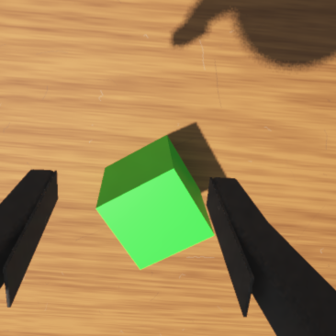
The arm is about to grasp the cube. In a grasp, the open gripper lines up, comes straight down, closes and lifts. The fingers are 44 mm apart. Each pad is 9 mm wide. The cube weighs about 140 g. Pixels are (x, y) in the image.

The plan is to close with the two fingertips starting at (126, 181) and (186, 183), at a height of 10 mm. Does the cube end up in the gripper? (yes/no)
no
